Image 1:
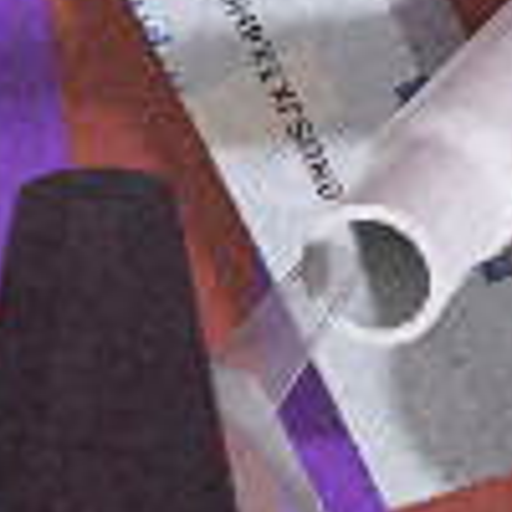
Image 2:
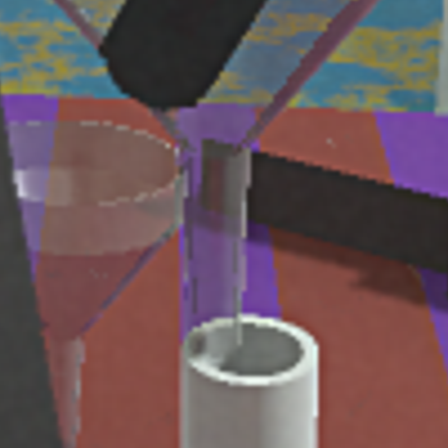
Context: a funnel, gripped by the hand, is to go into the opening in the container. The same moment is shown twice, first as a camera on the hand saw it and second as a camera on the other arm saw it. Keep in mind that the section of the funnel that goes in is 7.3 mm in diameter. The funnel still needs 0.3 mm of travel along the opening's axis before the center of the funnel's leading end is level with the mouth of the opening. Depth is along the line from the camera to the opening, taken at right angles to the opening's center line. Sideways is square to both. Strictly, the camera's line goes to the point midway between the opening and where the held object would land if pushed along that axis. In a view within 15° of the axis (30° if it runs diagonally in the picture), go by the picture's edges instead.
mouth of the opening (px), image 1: (372, 275)
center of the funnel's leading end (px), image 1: (332, 268)
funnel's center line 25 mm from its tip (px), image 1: (229, 402)
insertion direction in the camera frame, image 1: [0.47, -0.41, 0.78]
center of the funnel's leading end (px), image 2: (214, 342)
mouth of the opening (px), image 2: (250, 349)
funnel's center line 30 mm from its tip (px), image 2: (214, 101)
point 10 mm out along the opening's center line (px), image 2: (251, 268)
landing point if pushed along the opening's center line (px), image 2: (214, 345)
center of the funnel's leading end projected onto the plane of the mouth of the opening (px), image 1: (333, 267)
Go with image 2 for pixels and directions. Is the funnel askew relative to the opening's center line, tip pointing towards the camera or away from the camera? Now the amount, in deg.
away, 4°
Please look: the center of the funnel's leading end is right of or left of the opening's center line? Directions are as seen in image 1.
left
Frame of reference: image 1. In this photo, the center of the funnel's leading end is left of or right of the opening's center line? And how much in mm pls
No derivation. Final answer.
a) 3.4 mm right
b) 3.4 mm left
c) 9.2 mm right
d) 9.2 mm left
b
